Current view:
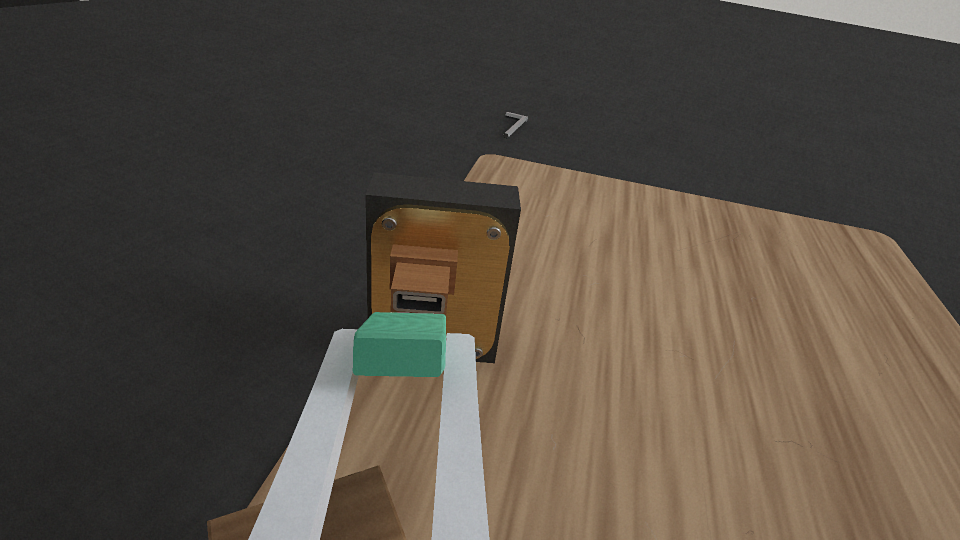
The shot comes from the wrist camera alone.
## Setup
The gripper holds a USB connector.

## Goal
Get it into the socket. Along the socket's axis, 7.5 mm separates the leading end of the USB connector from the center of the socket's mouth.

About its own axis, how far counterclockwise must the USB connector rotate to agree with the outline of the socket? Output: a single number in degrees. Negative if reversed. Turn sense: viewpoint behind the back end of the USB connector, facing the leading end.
-3

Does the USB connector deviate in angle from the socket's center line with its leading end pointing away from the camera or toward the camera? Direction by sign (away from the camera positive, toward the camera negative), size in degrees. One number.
32

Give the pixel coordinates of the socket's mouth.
(419, 302)

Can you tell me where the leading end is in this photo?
(411, 320)

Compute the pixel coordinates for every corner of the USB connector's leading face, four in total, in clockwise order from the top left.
(389, 312), (434, 313), (433, 329), (389, 328)

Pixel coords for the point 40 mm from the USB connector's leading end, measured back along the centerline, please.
(399, 352)

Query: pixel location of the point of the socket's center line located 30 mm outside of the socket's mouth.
(407, 381)

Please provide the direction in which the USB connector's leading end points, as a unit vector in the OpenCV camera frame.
[-0.06, -0.06, 1.00]

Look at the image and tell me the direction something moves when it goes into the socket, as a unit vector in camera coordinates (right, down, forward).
[0.00, -0.57, 0.82]

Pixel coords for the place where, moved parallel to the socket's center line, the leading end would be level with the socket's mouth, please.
(414, 303)

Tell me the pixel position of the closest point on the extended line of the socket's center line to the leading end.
(416, 320)

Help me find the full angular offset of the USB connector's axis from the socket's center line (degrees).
32°
